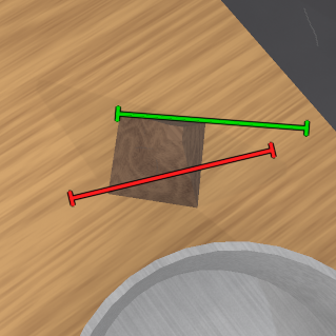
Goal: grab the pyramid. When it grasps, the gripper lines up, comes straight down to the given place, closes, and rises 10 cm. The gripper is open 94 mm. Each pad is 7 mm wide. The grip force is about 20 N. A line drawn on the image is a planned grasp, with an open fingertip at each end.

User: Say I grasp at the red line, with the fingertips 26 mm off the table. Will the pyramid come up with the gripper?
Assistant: No
